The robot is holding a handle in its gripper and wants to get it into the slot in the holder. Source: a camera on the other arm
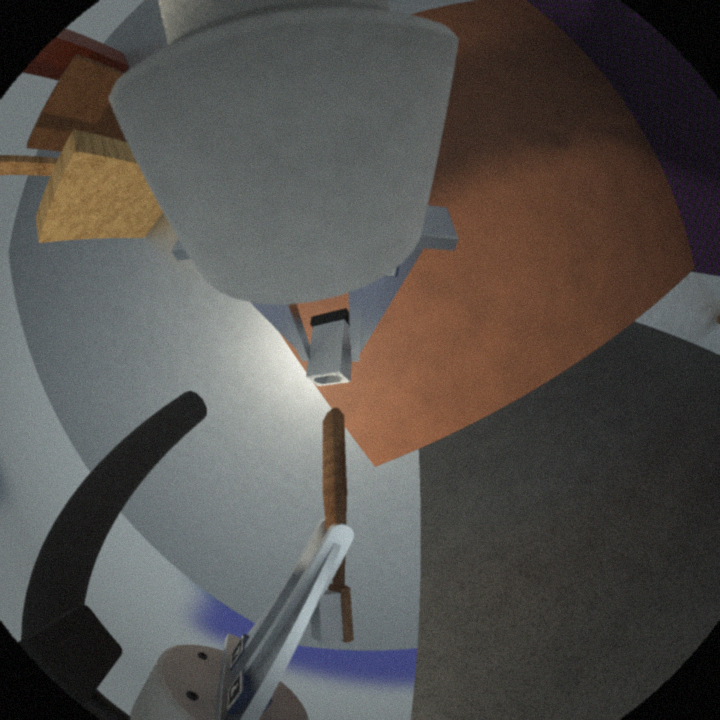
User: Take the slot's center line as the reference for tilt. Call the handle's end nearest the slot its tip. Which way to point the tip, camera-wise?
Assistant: Toward the camera.
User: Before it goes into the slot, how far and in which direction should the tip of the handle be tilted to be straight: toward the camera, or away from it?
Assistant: 9.1° toward the camera
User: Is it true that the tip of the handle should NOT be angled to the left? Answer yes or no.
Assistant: yes
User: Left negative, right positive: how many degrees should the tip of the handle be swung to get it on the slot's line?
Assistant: 4.2°
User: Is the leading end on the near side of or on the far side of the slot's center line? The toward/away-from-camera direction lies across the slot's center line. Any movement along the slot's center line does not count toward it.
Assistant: near side
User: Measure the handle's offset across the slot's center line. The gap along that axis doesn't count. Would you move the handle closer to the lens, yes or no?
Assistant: No
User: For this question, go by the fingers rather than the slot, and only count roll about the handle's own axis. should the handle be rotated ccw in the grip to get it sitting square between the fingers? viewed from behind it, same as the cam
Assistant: yes
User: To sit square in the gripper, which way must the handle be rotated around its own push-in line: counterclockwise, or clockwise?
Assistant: It must be rotated counterclockwise, by 13.9 degrees.
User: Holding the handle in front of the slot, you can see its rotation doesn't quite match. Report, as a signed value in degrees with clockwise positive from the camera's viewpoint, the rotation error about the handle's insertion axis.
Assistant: -34.2 degrees
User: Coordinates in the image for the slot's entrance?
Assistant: (328, 379)
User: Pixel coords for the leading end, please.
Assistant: (333, 411)
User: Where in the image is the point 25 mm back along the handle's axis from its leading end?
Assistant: (333, 460)
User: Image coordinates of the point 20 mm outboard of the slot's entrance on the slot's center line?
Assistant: (325, 412)
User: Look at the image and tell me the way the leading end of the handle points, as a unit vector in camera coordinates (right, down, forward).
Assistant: [-0.06, -0.80, 0.60]
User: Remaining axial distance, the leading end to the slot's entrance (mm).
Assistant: 25 mm
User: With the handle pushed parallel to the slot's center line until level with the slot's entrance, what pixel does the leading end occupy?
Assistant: (336, 365)
